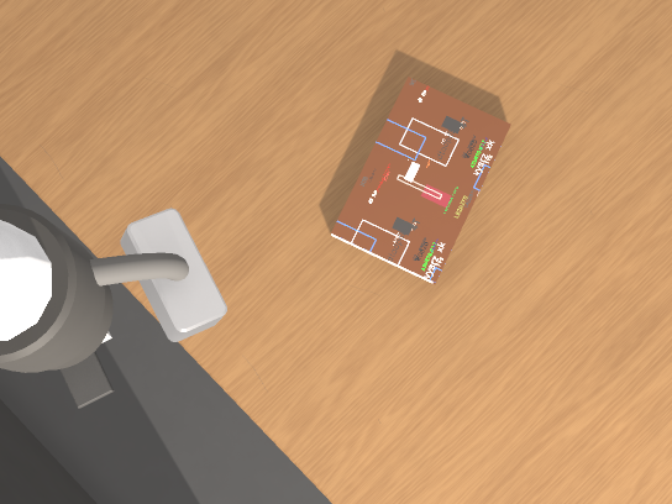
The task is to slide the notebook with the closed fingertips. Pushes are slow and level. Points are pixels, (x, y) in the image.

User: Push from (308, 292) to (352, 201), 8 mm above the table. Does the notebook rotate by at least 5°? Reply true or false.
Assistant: true
